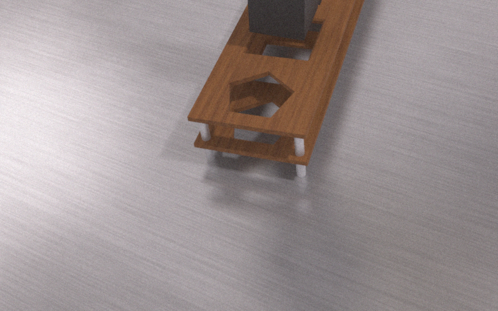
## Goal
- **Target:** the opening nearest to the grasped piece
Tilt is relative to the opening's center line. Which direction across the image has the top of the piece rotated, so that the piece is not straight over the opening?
Right
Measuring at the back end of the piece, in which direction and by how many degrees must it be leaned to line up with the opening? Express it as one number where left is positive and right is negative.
+3°
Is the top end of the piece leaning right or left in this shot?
Right.
